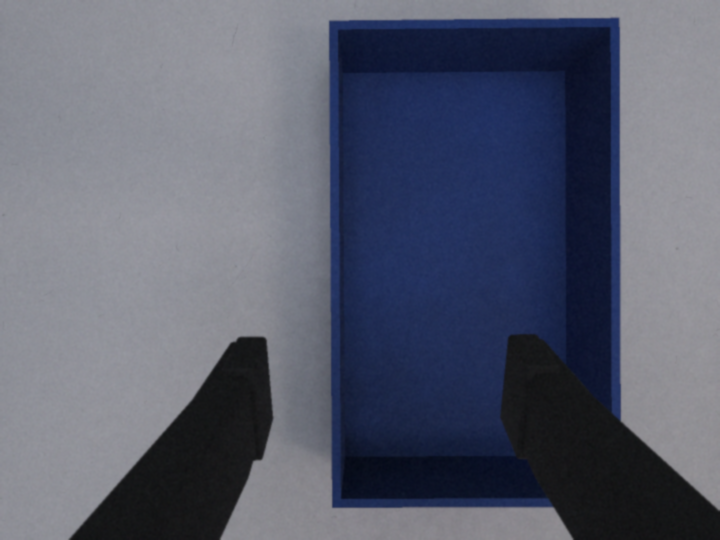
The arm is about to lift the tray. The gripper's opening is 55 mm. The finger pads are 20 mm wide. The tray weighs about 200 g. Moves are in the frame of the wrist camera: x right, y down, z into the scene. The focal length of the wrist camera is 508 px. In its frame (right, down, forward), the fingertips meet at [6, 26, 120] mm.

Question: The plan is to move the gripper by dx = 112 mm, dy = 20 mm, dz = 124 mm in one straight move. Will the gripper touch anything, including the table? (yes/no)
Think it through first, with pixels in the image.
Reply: Path of the gripper's tip: [386, 378] to [606, 364]
Height above the table: 160 mm to 35 mm
Nothing is in the way.
Answer: no

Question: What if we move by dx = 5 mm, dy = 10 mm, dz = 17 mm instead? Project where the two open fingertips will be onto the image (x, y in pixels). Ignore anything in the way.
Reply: [300, 402] and [504, 401]

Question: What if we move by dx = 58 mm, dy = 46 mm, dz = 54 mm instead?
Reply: [467, 479] and [627, 478]
